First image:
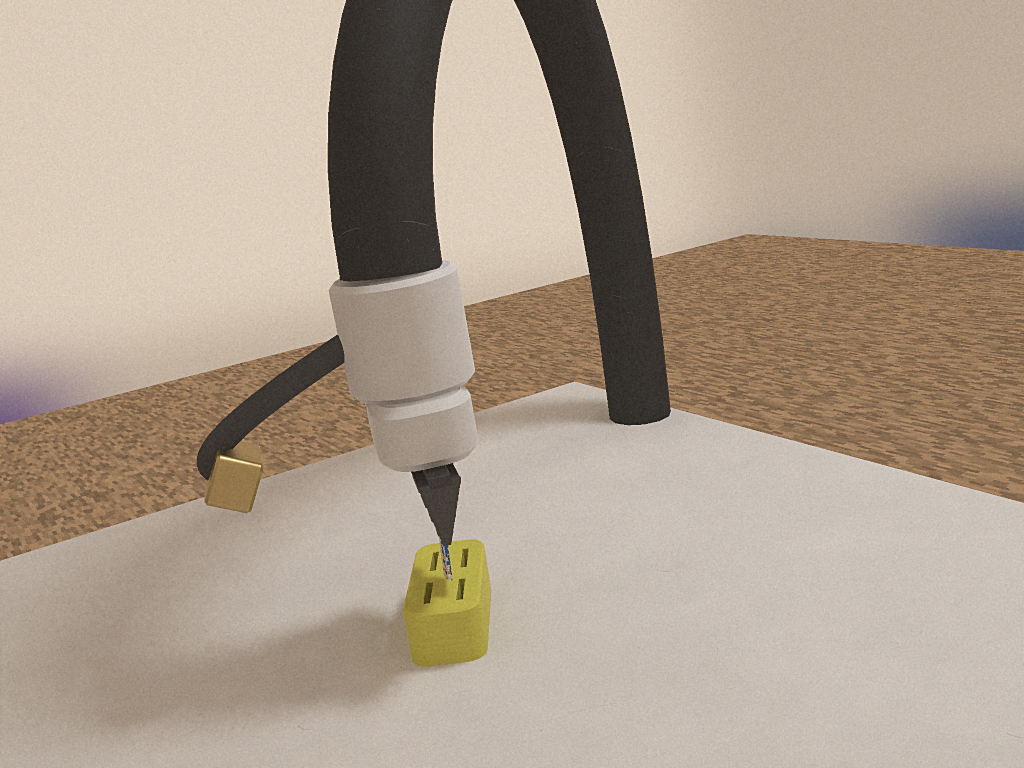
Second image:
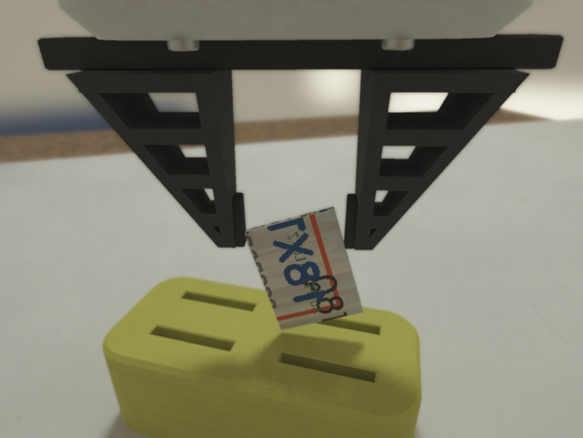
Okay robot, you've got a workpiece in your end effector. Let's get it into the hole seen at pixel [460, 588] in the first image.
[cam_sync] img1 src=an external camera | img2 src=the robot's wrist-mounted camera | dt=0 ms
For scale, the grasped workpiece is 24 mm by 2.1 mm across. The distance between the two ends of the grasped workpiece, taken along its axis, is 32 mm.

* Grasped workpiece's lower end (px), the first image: [448, 577]
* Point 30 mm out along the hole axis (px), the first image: [452, 537]
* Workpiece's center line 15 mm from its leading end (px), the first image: [444, 550]
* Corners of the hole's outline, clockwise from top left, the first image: [458, 578], [465, 577], [462, 598], [455, 599]
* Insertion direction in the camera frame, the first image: [0.13, 0.95, 0.27]
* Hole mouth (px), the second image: [337, 322]
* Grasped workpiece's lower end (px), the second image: [321, 319]
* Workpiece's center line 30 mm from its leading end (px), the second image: [290, 226]
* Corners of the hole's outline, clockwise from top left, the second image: [298, 311], [380, 326], [379, 334], [295, 318]
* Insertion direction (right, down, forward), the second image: [0.00, 0.90, 0.44]
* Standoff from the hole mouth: 5.3 mm
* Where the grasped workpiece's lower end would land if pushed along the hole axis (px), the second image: [321, 333]
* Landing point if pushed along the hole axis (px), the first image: [449, 586]
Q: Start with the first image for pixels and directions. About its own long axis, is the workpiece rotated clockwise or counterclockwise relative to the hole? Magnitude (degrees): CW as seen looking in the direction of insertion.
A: Counterclockwise, 13°
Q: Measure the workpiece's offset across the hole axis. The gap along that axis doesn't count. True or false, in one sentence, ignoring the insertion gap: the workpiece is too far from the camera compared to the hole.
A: True, it is too far from the camera.
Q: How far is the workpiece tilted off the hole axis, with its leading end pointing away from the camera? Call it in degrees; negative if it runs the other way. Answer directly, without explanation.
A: -17
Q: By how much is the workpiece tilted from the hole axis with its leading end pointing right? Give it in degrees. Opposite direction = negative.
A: -2
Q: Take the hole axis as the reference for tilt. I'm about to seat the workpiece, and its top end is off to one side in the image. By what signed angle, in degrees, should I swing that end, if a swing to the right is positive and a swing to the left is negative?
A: -2°
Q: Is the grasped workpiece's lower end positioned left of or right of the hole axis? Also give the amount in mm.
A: Left, 5.6 mm
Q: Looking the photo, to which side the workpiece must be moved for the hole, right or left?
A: Right
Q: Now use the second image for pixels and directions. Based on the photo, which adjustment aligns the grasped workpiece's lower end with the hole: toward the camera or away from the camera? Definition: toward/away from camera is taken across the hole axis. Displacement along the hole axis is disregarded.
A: Away
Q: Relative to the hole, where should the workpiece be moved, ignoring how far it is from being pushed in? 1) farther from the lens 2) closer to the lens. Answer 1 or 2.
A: 1
